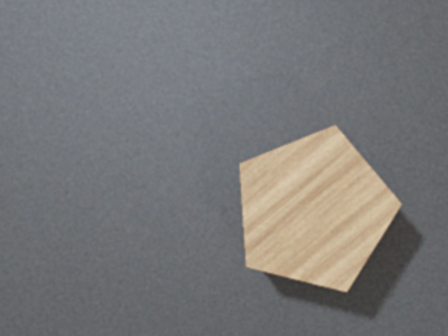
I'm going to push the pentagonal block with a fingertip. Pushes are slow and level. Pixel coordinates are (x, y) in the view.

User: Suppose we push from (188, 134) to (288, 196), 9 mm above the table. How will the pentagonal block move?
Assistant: It slides along with almost no turn.
